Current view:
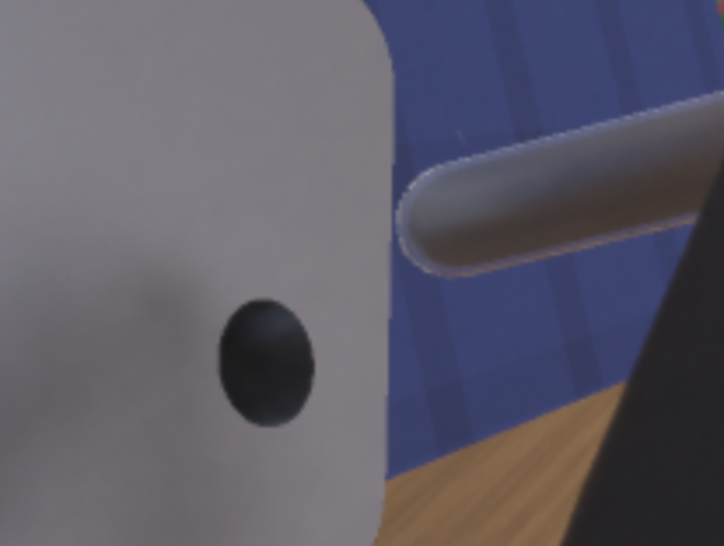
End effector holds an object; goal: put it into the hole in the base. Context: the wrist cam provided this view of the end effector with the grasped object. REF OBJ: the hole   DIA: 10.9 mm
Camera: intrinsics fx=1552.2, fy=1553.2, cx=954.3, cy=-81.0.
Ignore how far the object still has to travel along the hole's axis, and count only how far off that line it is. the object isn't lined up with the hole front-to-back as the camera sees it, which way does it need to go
back, away from the camera

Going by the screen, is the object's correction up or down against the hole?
The correction is down on the screen.

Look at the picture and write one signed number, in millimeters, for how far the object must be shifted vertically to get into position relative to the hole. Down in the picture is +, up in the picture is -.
+6.9 mm

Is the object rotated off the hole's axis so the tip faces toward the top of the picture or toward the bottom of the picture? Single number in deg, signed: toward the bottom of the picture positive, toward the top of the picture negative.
-3

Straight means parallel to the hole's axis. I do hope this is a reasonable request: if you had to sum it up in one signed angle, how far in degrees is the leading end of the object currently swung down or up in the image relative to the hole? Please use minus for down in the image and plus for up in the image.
+3°

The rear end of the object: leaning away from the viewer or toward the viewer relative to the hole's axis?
away

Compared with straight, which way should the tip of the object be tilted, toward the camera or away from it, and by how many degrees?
Away from the camera, 2°
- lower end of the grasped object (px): (409, 231)
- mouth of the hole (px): (267, 362)
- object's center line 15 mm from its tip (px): (576, 189)
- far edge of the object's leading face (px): (424, 227)
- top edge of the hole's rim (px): (253, 300)
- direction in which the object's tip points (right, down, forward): [-0.93, 0.26, 0.25]
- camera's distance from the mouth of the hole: 15.0 cm
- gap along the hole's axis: 21.6 mm
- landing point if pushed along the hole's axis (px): (195, 297)
